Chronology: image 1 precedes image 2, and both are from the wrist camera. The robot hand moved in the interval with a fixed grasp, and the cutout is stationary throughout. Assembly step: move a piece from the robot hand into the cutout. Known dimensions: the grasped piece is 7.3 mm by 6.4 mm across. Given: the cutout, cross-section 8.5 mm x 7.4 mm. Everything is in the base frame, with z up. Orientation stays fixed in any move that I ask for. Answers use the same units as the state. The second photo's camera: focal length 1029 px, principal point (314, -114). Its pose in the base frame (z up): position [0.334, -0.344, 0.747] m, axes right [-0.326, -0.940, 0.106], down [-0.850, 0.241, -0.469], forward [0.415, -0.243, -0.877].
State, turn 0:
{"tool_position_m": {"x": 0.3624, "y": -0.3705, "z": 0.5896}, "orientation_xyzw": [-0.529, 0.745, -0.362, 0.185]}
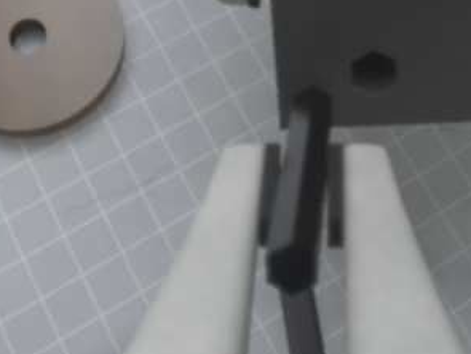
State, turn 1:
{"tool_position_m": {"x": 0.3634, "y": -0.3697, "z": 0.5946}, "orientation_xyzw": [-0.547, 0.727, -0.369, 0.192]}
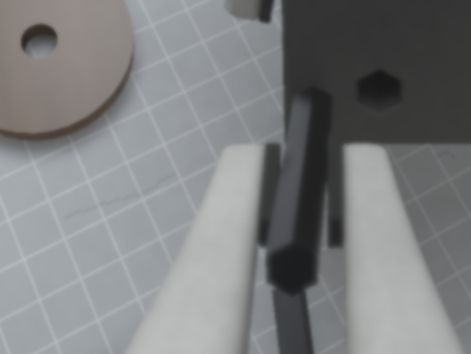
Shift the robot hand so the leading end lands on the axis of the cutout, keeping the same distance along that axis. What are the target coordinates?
{"x": 0.3600, "y": -0.3801, "z": 0.5964}
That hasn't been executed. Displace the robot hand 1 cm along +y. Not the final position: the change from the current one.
{"x": 0.0000, "y": 0.0100, "z": 0.0000}
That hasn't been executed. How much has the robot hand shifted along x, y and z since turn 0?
{"x": 0.0010, "y": 0.0008, "z": 0.0050}
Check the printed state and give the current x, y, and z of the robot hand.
{"x": 0.3634, "y": -0.3697, "z": 0.5946}
